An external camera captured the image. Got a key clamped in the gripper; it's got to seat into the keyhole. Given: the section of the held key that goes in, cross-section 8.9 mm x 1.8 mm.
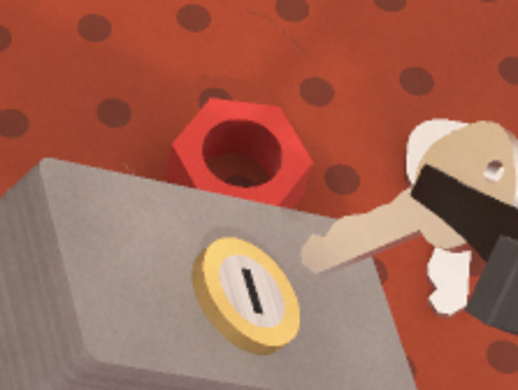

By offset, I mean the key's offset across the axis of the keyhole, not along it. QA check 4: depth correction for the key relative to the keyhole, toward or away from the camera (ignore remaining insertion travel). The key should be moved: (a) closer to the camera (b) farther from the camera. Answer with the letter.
a
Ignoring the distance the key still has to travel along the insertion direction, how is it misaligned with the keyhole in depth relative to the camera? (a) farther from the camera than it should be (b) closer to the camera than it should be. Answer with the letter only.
a
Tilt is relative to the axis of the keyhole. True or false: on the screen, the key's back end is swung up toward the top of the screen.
False
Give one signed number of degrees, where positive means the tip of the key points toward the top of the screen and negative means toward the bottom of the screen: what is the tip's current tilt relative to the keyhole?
11.7
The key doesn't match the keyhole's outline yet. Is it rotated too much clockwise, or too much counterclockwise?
It's rotated too much clockwise.
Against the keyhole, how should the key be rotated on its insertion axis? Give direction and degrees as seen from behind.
Anticlockwise 6.8°
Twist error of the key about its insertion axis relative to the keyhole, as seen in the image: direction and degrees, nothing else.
clockwise 6.8°
